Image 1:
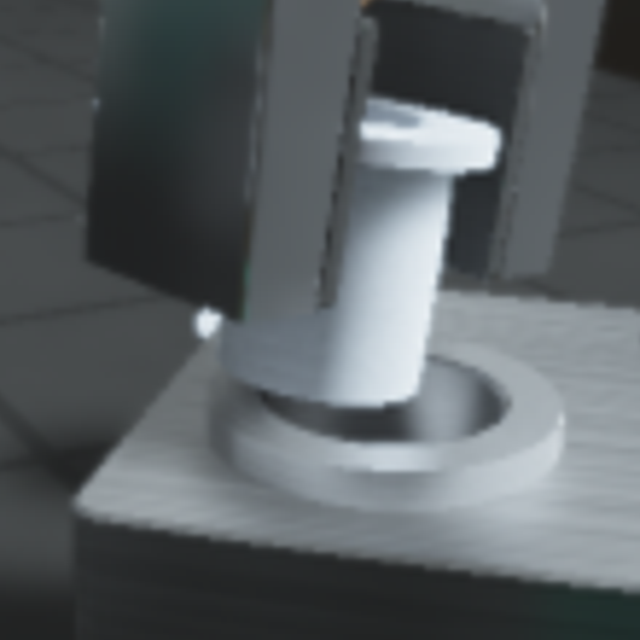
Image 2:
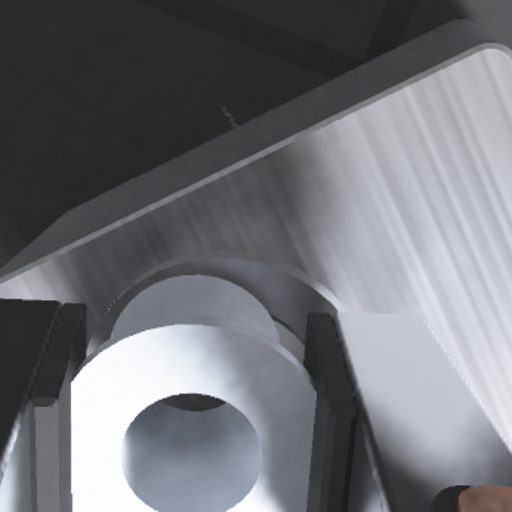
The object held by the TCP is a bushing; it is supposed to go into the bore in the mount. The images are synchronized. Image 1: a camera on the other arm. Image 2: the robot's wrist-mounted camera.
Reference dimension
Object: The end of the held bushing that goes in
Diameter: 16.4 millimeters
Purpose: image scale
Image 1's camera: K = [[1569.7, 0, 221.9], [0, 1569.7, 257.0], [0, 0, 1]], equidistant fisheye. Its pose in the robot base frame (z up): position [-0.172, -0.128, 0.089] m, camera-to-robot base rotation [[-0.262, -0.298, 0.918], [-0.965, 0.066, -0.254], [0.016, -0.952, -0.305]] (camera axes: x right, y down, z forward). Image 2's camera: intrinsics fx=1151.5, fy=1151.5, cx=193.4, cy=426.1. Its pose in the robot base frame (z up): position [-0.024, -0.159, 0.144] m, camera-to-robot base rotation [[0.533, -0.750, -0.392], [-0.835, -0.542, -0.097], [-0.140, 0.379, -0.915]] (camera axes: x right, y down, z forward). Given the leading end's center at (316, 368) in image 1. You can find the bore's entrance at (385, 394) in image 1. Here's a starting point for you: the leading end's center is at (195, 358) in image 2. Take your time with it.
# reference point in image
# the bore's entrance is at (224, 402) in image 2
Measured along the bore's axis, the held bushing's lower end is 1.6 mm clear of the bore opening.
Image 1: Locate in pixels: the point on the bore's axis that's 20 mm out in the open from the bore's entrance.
(398, 150)

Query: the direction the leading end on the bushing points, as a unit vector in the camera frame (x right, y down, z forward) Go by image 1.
[-0.13, 0.96, 0.24]

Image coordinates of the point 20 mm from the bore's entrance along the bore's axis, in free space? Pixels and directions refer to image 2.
(196, 491)

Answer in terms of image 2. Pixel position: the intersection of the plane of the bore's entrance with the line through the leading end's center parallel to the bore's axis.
(197, 352)

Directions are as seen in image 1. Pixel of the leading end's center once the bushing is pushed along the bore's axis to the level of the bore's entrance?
(316, 386)

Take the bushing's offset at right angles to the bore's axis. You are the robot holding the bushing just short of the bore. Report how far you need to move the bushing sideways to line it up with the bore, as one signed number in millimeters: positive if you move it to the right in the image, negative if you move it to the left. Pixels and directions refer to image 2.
+4 mm

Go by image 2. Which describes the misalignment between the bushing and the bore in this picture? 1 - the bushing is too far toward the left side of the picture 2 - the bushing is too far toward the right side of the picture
1

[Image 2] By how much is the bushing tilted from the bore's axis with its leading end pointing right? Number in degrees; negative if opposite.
-8

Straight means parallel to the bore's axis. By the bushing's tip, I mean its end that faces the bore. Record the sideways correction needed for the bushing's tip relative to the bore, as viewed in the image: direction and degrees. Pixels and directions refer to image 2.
Right, 8°

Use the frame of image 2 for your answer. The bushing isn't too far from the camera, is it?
No, it isn't.

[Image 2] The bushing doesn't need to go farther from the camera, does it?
Yes, it does.

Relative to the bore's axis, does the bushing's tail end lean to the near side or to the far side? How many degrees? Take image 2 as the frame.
0 deg

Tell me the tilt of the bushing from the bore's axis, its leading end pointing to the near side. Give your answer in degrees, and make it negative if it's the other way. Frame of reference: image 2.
0

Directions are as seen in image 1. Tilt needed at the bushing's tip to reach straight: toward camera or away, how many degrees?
Away, 4°

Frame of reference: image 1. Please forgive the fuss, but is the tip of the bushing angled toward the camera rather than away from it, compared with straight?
Yes
